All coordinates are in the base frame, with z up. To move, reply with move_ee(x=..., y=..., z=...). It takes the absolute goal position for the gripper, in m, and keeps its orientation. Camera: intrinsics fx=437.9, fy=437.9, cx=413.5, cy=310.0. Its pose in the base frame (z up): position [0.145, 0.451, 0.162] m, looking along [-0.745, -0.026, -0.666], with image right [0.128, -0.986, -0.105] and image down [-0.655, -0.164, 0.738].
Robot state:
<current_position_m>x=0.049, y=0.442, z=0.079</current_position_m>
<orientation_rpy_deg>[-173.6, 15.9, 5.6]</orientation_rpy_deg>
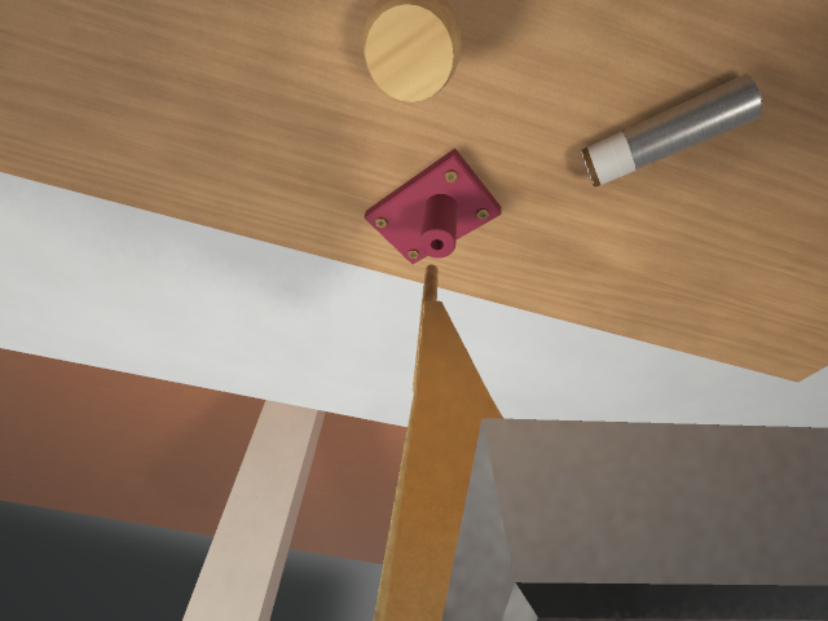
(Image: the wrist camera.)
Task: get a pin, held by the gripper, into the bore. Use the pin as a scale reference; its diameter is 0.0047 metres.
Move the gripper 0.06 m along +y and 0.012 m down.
move_ee(x=0.049, y=0.502, z=0.067)

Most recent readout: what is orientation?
[-173.6, 15.9, 5.6]
